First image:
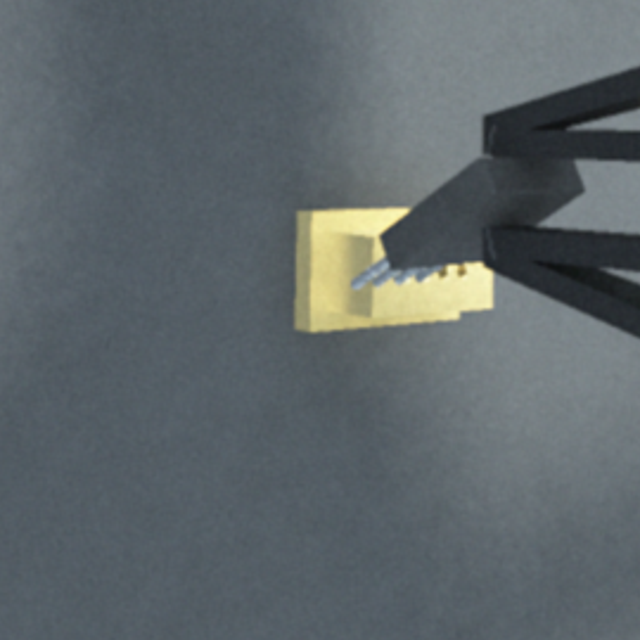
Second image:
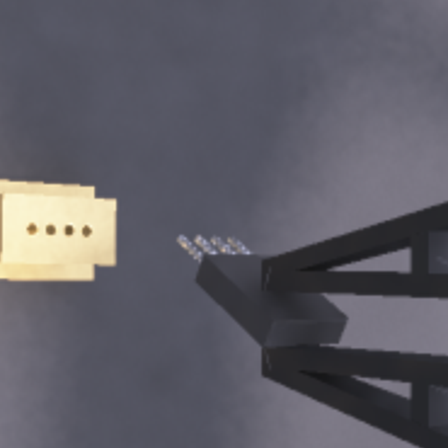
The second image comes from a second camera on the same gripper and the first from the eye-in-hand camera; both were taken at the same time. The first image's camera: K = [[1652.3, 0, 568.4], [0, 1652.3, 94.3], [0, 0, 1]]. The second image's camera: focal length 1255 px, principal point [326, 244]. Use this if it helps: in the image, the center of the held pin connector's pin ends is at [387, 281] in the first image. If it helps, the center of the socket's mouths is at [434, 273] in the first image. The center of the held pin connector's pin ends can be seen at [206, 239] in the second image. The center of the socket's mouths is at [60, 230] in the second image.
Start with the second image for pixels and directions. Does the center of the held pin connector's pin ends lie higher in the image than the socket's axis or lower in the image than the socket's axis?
lower
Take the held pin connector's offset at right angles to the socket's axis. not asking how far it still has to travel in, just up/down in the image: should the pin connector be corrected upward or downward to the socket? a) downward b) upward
b
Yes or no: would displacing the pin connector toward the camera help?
Yes
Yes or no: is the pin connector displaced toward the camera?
No
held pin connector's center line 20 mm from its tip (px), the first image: [521, 183]
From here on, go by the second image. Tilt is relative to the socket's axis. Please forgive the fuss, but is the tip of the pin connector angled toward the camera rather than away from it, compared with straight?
No
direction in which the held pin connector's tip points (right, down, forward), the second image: [-0.58, -0.49, 0.65]
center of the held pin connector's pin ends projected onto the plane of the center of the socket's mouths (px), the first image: [321, 273]
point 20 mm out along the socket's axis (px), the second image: [160, 228]
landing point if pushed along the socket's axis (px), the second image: [156, 239]
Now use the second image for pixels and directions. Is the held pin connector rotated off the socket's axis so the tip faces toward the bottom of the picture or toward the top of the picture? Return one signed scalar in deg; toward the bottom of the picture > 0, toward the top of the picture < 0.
-29
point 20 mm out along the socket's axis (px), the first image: [570, 289]
